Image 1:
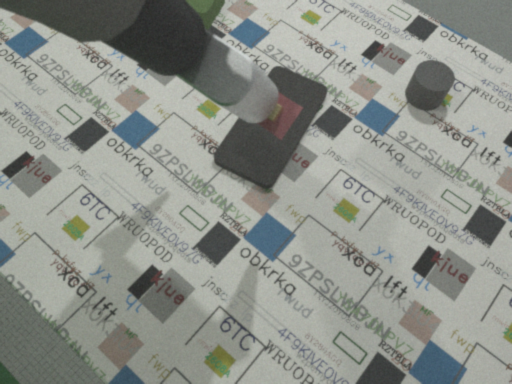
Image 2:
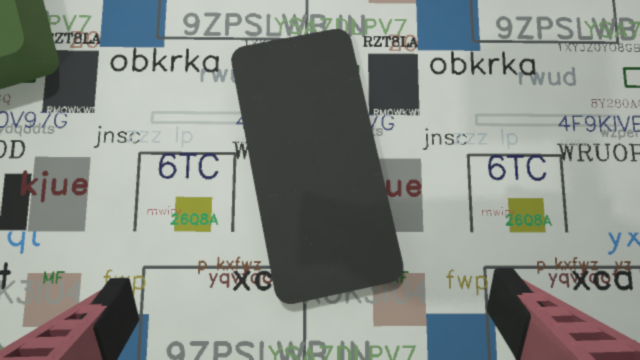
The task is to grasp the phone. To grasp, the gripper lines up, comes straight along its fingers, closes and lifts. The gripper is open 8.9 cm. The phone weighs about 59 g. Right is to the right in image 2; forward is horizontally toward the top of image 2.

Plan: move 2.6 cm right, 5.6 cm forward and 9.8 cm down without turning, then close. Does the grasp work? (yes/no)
no
